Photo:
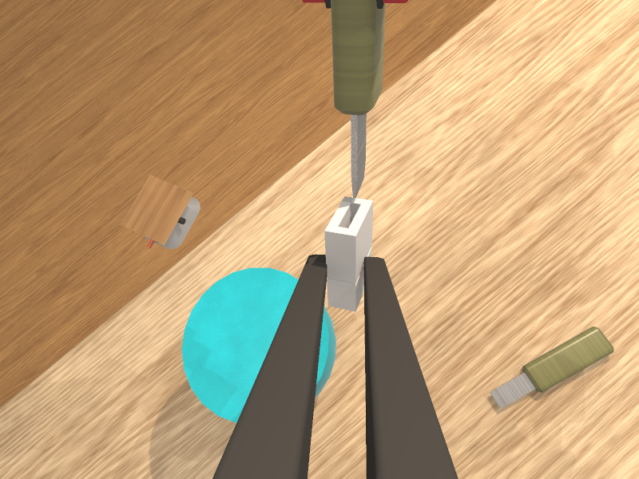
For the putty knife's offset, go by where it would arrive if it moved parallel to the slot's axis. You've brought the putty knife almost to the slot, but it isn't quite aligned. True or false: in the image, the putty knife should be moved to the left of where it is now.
True
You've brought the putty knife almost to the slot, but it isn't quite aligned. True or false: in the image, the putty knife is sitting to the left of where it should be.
False
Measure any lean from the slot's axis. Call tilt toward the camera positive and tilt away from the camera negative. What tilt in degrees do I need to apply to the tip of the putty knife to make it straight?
+1.8°
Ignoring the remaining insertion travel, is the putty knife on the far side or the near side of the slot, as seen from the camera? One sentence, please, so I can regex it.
It is on the far side.
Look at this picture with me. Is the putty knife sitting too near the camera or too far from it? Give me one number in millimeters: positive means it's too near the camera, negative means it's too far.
-14 mm
